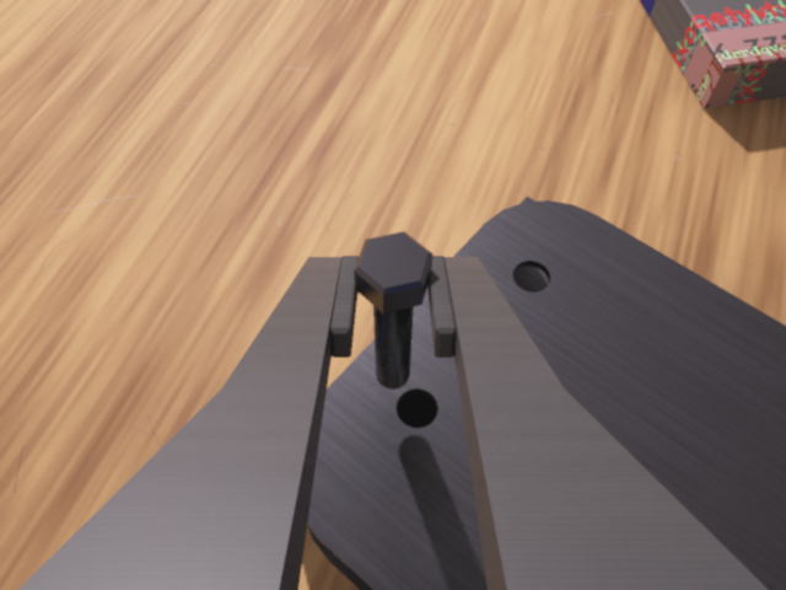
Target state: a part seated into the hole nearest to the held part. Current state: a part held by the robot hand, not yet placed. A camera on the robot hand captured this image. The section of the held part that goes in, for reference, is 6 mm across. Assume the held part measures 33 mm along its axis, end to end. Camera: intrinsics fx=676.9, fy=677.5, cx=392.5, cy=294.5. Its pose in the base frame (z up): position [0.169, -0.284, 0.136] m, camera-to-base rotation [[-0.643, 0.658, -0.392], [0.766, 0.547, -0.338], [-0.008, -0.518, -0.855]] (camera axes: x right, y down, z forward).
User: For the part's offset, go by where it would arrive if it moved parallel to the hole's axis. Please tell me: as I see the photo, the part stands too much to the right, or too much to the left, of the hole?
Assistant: Too much to the left
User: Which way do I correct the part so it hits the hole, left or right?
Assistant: right
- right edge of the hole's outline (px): [438, 408]
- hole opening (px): [417, 408]
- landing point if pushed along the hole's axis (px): [393, 393]
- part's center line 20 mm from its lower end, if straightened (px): [391, 317]
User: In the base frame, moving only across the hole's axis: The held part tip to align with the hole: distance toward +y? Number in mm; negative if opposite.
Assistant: 5
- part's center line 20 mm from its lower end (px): [393, 312]
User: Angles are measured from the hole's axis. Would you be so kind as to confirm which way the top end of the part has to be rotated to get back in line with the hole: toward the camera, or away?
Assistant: Toward
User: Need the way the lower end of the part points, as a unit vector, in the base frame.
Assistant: [0.04, 0.02, -1.00]
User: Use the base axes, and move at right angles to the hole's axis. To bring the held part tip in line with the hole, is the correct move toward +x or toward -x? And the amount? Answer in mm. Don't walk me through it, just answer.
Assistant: 1 mm -x
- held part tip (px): [392, 374]
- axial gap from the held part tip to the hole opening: 8 mm
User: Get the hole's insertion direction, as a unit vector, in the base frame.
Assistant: [0.00, 0.00, -1.00]
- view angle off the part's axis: 27°
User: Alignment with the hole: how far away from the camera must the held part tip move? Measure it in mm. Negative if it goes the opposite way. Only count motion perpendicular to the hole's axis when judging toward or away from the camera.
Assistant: -3
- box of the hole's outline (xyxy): [396, 388, 438, 428]
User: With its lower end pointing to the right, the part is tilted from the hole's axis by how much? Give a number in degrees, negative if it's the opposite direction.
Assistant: -1
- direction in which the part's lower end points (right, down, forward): [0.00, 0.55, 0.83]
